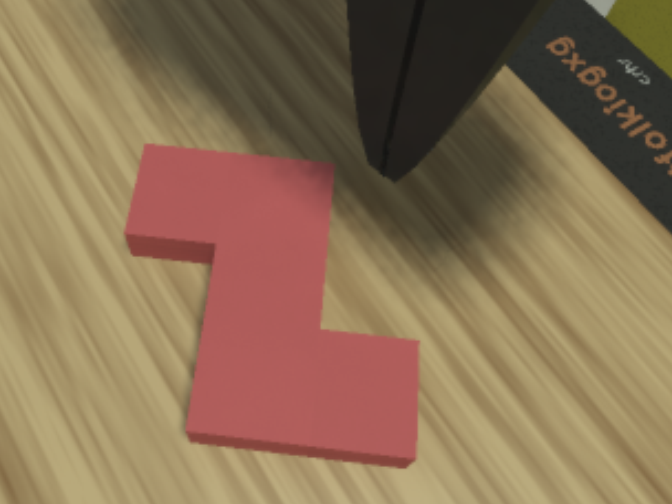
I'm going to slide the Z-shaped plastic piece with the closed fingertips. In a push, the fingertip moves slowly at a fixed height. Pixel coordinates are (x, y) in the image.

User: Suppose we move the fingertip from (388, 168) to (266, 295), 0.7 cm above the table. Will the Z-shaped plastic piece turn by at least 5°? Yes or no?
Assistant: Yes
